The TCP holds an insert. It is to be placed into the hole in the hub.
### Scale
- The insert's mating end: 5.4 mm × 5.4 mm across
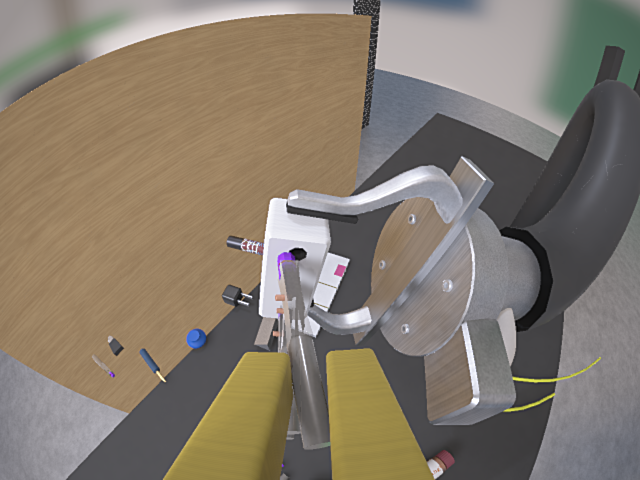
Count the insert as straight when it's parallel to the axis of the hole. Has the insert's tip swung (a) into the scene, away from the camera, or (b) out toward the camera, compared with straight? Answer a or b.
a
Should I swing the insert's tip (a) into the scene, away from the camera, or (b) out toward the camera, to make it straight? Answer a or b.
b
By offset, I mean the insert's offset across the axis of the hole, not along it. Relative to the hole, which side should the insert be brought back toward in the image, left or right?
Right
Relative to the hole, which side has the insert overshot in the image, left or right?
Left
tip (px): (285,258)
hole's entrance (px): (297,254)
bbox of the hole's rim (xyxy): [288, 247, 307, 260]
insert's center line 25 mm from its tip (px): (296,322)
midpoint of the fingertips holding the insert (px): (309,373)
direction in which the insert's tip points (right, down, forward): [-0.19, -0.63, 0.75]
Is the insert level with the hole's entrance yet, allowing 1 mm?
yes
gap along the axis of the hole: 1 mm
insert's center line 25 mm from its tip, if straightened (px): (283,326)
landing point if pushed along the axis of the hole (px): (285,256)
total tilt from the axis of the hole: 8.8°
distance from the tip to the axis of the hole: 4 mm
